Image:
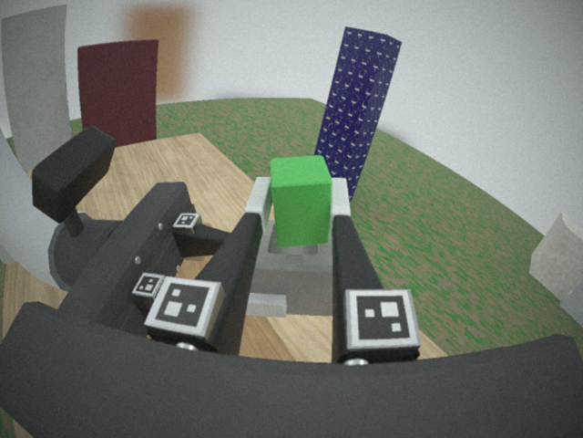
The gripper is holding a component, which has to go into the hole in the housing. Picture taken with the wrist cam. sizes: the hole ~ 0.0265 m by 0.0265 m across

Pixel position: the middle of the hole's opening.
[294, 237]
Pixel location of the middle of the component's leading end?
[300, 229]
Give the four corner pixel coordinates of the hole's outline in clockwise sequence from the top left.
[273, 222], [318, 223], [317, 255], [266, 253]
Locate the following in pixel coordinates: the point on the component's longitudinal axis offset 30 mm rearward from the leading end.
[299, 177]
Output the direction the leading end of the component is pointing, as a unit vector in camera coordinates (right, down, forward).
[0.03, 0.78, 0.63]
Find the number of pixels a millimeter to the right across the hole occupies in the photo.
1.8
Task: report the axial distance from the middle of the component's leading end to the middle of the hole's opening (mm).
11.0 mm
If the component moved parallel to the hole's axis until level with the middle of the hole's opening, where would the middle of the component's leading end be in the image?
[301, 245]
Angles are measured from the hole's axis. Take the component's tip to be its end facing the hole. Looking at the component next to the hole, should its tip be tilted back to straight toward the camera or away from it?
Its tip should be tilted back toward the camera.
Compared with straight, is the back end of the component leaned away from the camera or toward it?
Toward the camera
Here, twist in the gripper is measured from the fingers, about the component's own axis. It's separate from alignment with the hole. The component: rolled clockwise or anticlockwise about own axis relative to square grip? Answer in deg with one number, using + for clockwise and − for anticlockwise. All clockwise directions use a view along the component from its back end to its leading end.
-10
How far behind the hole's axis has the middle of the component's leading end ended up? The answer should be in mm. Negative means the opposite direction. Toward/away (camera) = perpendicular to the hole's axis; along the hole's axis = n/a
-6.5
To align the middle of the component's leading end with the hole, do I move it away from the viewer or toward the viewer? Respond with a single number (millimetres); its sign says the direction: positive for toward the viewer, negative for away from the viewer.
-6.5
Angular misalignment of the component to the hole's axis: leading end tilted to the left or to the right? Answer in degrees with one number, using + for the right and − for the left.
1
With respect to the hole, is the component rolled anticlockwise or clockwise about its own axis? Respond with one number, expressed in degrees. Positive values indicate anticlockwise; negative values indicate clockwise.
10
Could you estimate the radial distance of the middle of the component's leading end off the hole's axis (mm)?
7.4 mm
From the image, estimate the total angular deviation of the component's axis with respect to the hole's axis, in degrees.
3 deg
